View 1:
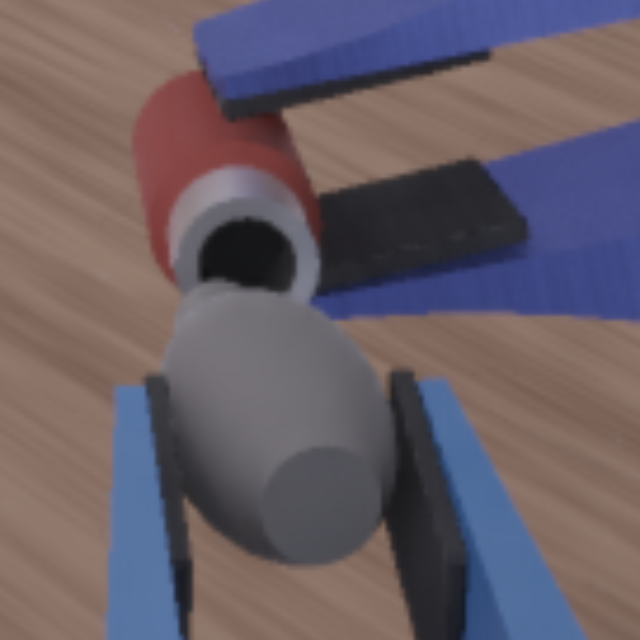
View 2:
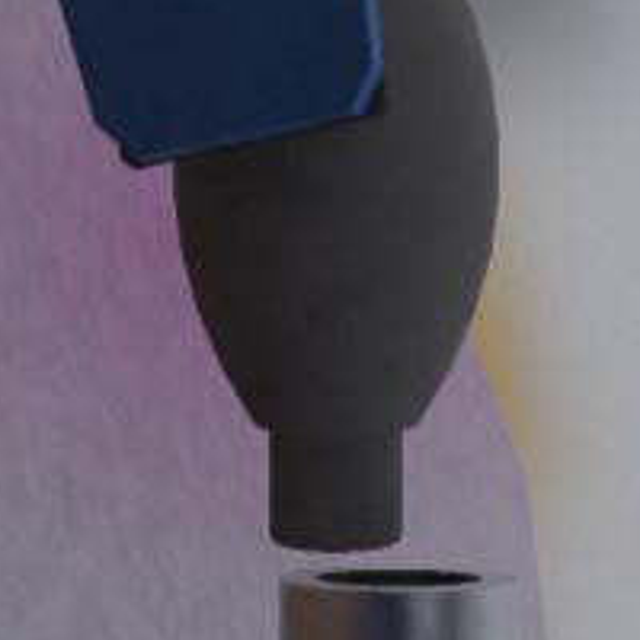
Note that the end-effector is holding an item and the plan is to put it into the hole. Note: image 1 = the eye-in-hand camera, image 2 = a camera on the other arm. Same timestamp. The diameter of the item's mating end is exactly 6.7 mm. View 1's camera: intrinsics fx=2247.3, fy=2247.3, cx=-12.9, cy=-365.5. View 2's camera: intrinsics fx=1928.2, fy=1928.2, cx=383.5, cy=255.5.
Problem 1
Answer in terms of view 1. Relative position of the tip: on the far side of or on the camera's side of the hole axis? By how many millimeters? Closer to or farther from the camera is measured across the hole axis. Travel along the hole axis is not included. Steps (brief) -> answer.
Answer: View 1: tip at [214, 319], hole at [246, 266]
View 2: tip at [336, 539], hole at [398, 577]
Let g be the gap along the axis, d the offset away from view 1's camera, and s the offset to the right in view 1
s ≈ -3.6 mm
In view 1 it looks 3.2 mm out along the axis: 0.39 g + 0.92 d + 0.02 s = 3.2
In view 2 it looks 1.9 mm out along the axis: 0.99 g - 0.01 d - 0.11 s = 1.9
Solving: g = 1.5 mm, d = 2.9 mm
So: Far side, 2.9 mm
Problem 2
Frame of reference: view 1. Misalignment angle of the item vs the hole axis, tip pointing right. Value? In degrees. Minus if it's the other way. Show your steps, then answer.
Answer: Tip at [214, 319]
30 mm back along its center line: [315, 495]
If it were straight, that would be at [262, 507]
The difference has a component of 54.9 px right
At about 15.08 px/mm, that's 54.9 / 15.08 = 3.6 mm
Its rear end leans asin(3.6 / 30) = 7° that way, so its tip points left
So: -7
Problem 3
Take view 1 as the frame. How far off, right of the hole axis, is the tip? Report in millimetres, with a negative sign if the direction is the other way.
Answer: -3.6
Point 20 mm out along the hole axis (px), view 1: [280, 376]
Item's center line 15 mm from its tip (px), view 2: [336, 240]
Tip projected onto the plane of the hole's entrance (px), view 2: [335, 569]
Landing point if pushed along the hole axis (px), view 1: [212, 311]
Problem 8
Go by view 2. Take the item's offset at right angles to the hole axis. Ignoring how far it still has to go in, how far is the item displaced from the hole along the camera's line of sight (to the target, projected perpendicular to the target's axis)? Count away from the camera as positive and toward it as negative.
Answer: +3.5 mm
